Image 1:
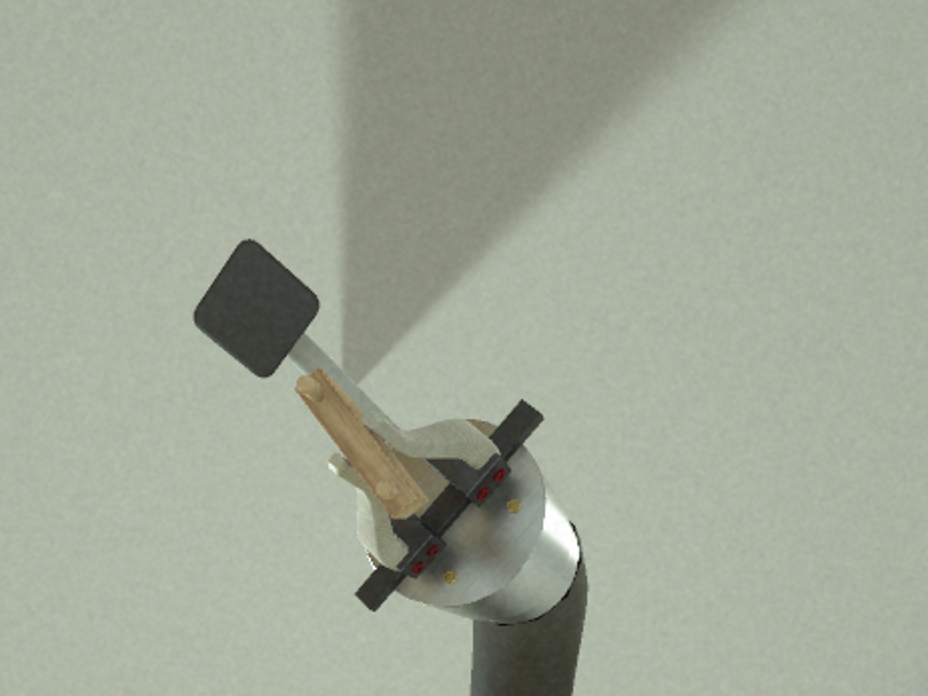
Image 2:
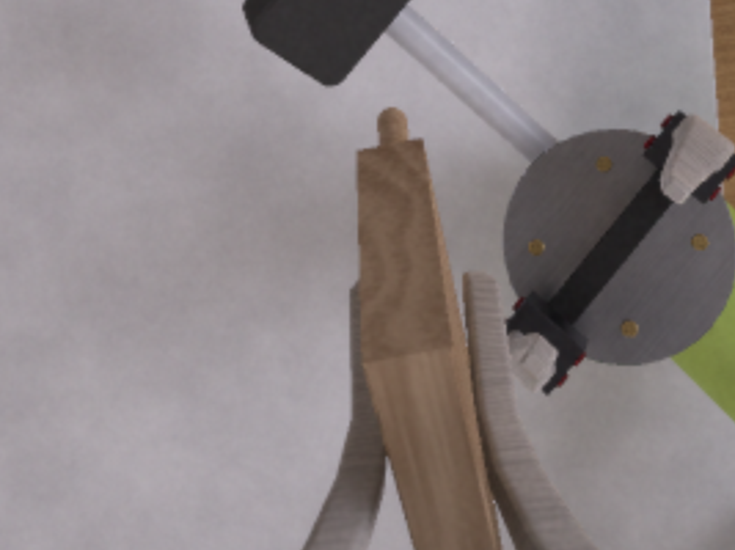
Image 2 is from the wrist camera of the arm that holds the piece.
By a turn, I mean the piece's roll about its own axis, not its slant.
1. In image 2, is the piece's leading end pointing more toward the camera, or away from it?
away
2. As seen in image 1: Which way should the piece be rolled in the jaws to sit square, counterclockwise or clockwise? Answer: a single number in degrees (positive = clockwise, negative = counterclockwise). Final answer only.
-11.4
